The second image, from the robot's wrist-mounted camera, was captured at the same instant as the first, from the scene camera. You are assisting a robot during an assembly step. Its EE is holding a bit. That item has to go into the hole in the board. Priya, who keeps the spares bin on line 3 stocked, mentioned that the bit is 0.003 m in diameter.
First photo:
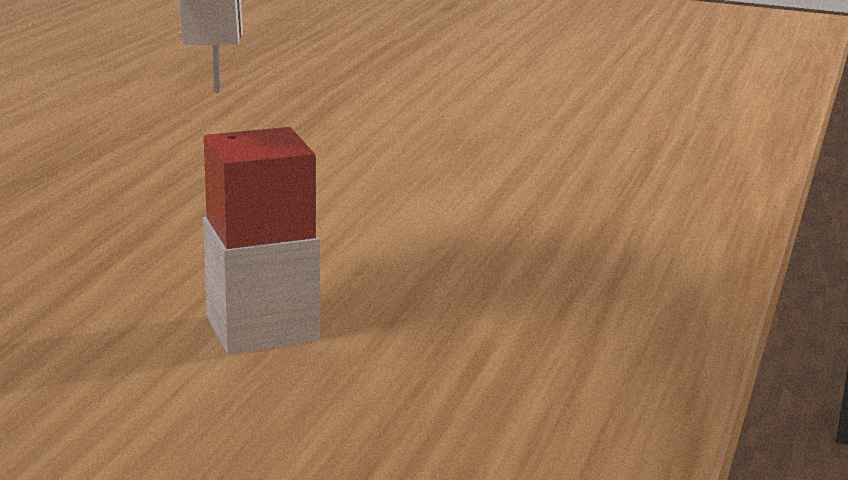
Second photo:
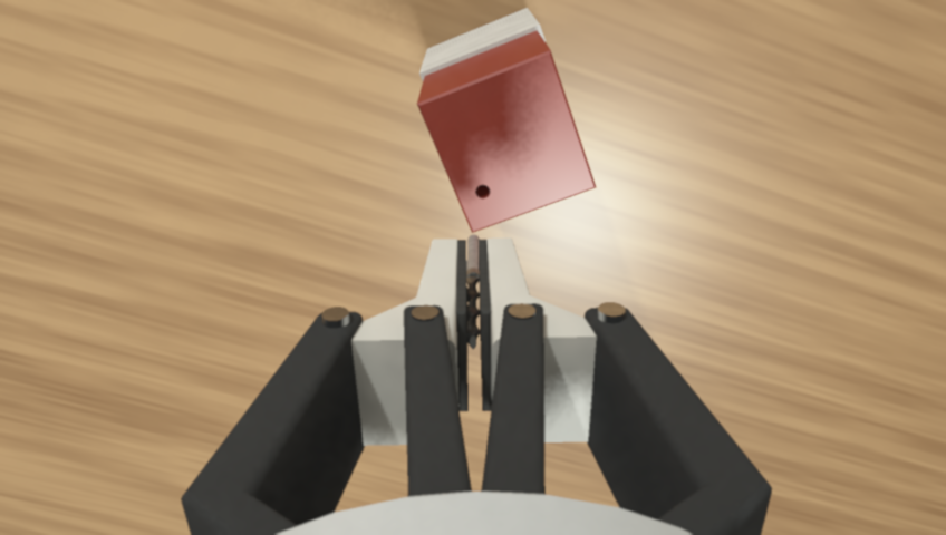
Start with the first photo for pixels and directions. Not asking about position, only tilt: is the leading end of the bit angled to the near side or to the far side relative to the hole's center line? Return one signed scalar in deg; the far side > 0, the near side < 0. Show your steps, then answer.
If it were straight, the bit would be seen about 73° from end-on
It's seen about 74° from end-on
Its back end leans 74 - 73 = 1° to the far side, so its leading end points to the near side
Answer: -1

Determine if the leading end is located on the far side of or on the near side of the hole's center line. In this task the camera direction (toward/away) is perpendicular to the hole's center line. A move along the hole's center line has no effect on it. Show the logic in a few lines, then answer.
The first photo: leading end at (217, 92), hole at (231, 137)
The second photo: leading end at (473, 239), hole at (482, 191)
Let g be the gap along the axis, d the offset away from the first photo's camera, and s the offset to the right in the first photo
s ≈ -5.4 mm
In the first photo it looks 19.1 mm out along the axis: 0.95 g + 0.32 d = 19.1
In the second photo it looks -3.0 mm across the axis (right is positive): -1.0 d - 0.08 s = -3.0
Solving: g = 18.9 mm, d = 3.4 mm
Answer: far side

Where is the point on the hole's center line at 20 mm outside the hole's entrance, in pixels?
(230, 92)

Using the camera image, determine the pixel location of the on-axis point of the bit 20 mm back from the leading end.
(215, 45)

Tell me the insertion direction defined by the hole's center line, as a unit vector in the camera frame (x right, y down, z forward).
[-0.03, 0.92, 0.39]

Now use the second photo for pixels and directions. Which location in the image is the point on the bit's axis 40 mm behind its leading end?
(473, 320)

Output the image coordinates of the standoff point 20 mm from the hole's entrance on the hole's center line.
(484, 219)

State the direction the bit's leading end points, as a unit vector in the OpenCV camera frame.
[0.00, -0.44, 0.90]

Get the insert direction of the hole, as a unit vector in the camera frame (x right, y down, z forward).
[-0.01, -0.44, 0.90]

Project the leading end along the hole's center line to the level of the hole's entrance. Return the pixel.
(473, 211)

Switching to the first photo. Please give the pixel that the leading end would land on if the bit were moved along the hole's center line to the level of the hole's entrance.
(218, 134)
